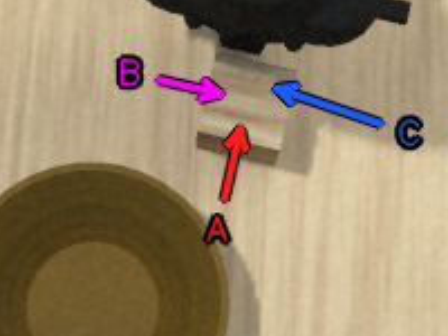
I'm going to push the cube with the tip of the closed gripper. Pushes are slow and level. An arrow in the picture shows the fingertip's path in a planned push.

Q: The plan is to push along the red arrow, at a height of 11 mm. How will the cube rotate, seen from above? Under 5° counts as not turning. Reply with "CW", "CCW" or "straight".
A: straight

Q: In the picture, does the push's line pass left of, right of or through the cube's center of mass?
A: Through it

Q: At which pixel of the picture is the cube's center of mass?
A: (245, 110)

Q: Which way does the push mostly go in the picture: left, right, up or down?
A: up

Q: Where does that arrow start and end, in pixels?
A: From (224, 198) to (240, 129)
